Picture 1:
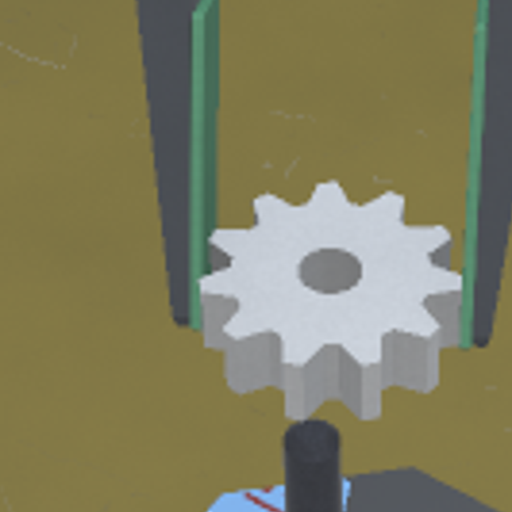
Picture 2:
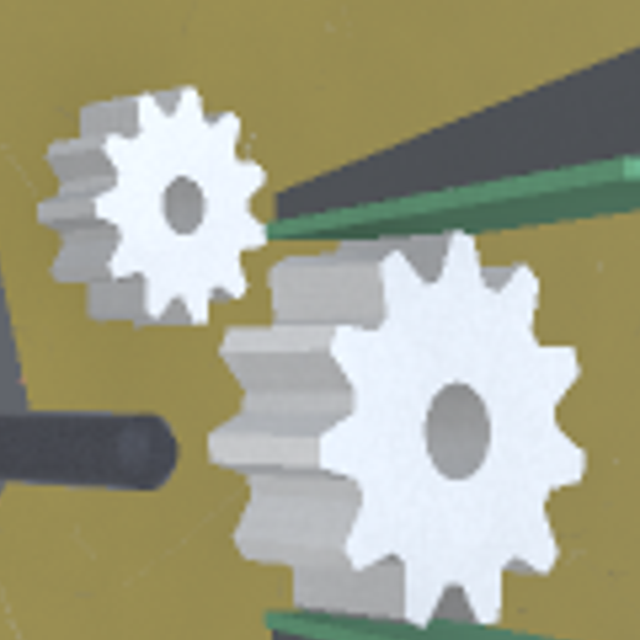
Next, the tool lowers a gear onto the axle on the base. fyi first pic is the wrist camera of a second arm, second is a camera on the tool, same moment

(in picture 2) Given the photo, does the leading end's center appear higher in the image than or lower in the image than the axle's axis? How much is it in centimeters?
Higher, 0.26 cm

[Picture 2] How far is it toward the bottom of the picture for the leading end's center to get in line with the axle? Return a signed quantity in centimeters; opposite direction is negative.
0.26

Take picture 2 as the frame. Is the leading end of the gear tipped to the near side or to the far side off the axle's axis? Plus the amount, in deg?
0°

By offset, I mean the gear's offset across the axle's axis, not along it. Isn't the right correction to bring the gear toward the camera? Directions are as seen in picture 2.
No

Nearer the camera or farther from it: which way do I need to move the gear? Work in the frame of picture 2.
Farther from it.

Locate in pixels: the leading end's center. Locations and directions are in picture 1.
[331, 326]

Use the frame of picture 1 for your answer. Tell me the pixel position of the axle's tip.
[311, 431]

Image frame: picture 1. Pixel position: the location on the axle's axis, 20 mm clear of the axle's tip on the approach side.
[308, 327]

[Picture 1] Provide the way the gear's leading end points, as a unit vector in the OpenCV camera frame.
[0.07, 0.76, 0.65]

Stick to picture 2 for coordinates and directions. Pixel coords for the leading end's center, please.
[343, 429]

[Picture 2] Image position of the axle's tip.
[163, 452]

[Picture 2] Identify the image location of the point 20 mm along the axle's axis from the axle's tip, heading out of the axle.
[358, 460]

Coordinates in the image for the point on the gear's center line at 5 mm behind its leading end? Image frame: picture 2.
[399, 430]

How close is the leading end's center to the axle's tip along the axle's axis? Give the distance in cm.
1.94 cm

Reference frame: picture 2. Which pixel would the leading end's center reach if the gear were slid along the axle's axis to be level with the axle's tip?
[155, 424]

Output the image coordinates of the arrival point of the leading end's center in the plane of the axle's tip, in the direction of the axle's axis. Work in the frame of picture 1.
[332, 427]
